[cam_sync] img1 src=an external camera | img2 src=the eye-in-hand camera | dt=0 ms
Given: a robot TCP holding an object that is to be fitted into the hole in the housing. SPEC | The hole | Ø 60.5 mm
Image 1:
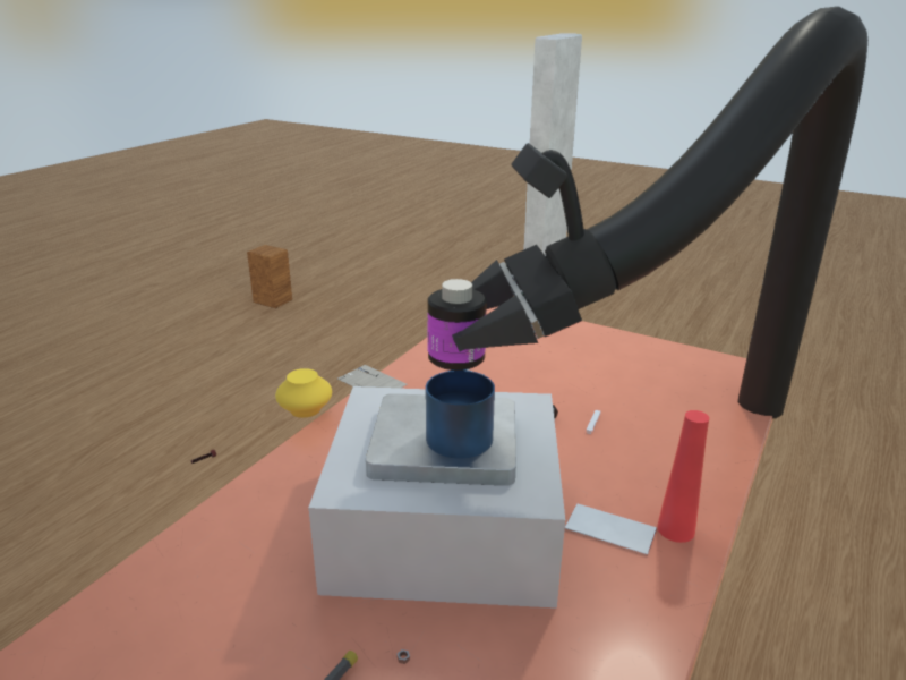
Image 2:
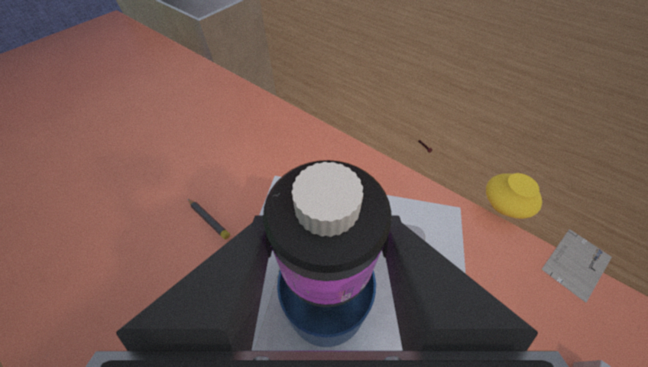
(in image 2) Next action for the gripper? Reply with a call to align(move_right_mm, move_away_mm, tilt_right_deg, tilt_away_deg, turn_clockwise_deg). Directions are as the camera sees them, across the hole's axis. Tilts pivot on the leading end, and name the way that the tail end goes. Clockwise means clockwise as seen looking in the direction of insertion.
align(0.0, -3.7, 0, 0, 0)
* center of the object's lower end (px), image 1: (456, 357)
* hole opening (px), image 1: (460, 386)
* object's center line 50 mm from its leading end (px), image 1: (457, 306)
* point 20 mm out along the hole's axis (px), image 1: (460, 367)
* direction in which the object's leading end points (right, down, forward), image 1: [-0.01, 0.90, 0.45]
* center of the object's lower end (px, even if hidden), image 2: (326, 259)
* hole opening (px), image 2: (326, 281)
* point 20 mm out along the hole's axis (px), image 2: (326, 271)
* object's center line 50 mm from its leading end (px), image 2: (327, 216)
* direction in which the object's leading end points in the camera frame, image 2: [-0.01, 0.58, 0.81]
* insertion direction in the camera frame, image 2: [0.00, 0.58, 0.81]
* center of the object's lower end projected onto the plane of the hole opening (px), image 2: (326, 275)
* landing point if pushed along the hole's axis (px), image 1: (456, 387)
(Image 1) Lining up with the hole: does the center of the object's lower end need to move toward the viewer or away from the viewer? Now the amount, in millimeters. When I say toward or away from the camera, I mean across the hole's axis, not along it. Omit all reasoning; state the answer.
away, 1 mm
